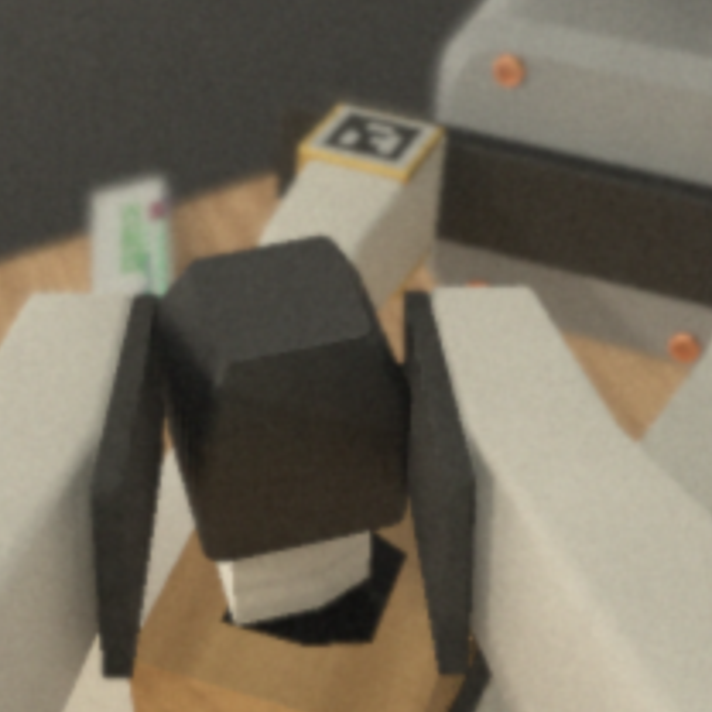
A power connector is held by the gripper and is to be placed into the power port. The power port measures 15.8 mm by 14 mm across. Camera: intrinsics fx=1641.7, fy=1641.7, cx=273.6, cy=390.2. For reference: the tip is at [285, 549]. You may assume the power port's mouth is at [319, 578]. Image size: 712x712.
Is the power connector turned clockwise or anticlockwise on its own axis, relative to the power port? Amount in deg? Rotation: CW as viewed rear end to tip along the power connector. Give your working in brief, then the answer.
Across its tip, its midline runs from [217, 564] to [352, 534]
Matched to the power port, that would run from [220, 531] to [351, 567]
So it's rolled about 35° anticlockwise
Final answer: Anticlockwise, 35 degrees
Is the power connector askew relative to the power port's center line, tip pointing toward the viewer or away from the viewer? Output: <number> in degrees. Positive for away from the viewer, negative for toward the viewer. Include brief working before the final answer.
Tip at [285, 549]
30 mm back along its center line: [278, 319]
If it were straight, that would be at [278, 319]
The difference has a component of 0.0 px away from the viewer
At about 8.34 px/mm, that's 0.0 / 8.34 = 0.0 mm
Its rear end leans asin(0.0 / 30) = 0° that way
Final answer: 0
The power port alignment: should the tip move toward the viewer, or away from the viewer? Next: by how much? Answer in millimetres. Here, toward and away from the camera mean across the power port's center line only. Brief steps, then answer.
Tip at [285, 549], power port at [319, 578]
Gap along the axis ≈ 0.9 mm
Pushed straight in, it lands at [285, 555]
Its miss has a component of 23.0 px away from the viewer
Scale that way ≈ 8.32 px/mm
Offset = 23.0 / 8.32 = 2.8 mm
Final answer: Toward, 2.8 mm
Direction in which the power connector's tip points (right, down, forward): [0.02, 0.70, 0.71]
